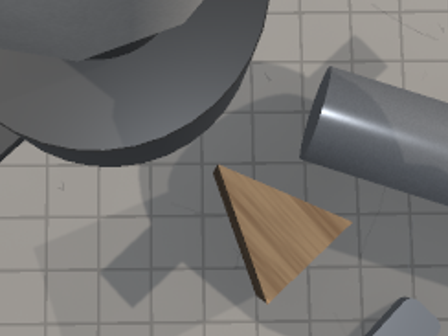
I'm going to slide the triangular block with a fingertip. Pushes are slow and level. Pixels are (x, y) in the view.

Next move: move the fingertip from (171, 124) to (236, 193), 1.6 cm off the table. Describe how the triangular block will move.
It slides along with almost no turn.
